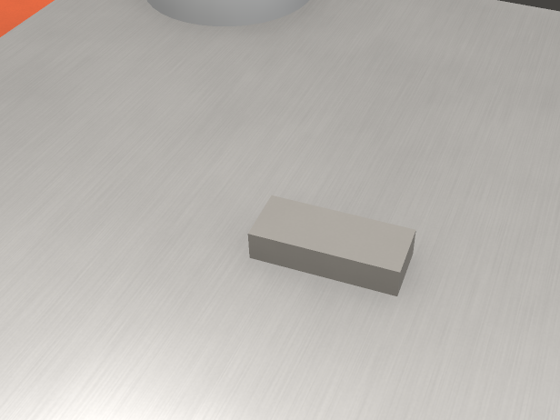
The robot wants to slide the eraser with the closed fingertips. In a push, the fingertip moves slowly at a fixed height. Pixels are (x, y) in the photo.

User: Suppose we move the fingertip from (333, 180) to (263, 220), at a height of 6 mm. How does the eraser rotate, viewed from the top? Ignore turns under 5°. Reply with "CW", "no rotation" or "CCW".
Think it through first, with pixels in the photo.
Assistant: In the photo, it goes mostly left.
The center of mass is at (332, 243).
The push's line passes above the center of mass.
Pushing left, above the center of mass, turns it counterclockwise.
Answer: CCW
